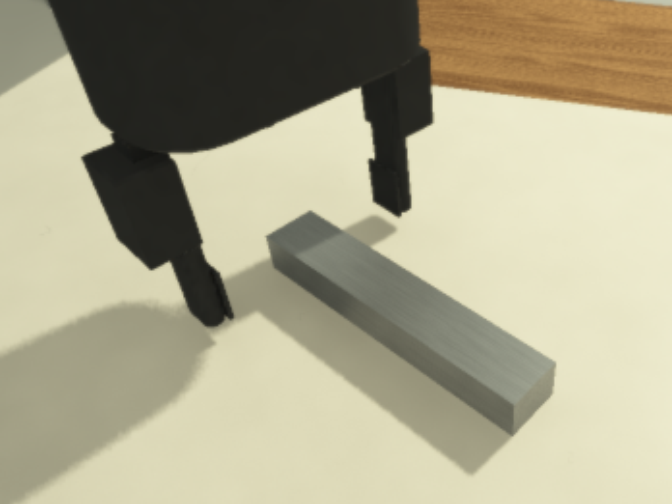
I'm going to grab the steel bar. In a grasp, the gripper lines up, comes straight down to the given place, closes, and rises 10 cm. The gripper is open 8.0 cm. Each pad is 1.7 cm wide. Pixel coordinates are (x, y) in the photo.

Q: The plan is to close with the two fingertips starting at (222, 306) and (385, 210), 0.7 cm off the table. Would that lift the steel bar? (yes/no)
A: yes
